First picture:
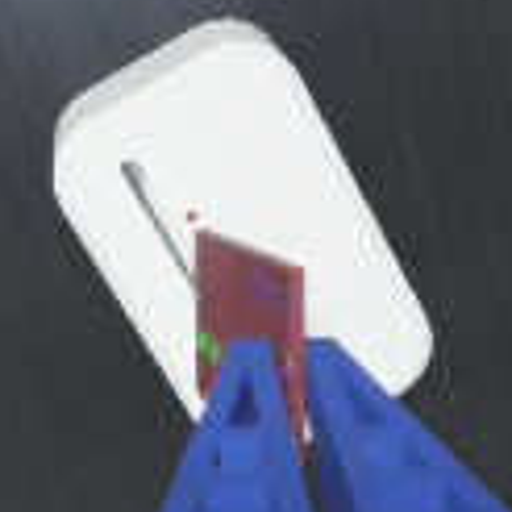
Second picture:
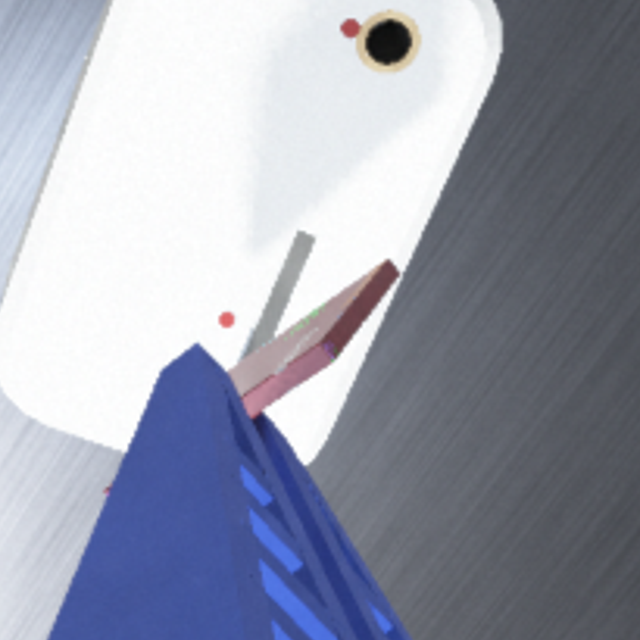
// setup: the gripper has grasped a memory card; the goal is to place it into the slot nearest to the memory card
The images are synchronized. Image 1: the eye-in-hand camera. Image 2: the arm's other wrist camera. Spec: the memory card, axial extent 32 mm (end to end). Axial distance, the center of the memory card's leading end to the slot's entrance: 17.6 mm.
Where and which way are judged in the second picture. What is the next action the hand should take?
Tilt the memory card's back end 15° right and 9° away from the camera, pivoting on its leading end. Roll it 30° counterclockwise, as seen from its back end. Move the memory card 3.7 mm left and 6.5 mm away from the camera. Then guide it straight in.
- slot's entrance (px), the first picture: [166, 230]
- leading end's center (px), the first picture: [201, 313]
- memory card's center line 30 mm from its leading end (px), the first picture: [290, 365]
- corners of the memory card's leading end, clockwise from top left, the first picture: [192, 228], [206, 227], [210, 394], [196, 396]
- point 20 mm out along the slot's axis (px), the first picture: [176, 275]
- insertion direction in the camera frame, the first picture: [-0.06, -0.38, 0.92]
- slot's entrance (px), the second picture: [262, 331]
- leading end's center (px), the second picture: [299, 332]
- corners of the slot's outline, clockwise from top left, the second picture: [293, 227], [318, 236], [233, 431], [209, 423]
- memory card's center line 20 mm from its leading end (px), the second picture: [249, 388]
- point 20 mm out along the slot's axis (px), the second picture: [271, 406]
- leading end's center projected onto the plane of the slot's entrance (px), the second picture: [288, 272]
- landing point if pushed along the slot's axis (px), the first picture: [190, 270]
